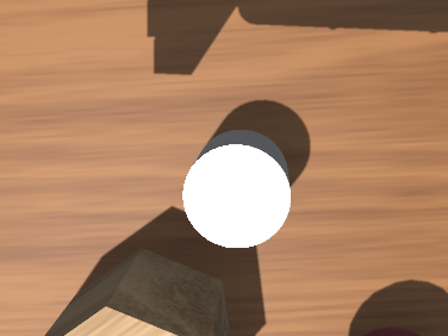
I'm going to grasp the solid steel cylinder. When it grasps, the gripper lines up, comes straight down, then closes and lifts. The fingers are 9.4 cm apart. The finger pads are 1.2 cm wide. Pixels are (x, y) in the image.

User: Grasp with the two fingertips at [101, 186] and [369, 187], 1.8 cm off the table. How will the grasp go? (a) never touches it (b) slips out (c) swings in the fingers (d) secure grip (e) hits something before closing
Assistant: d
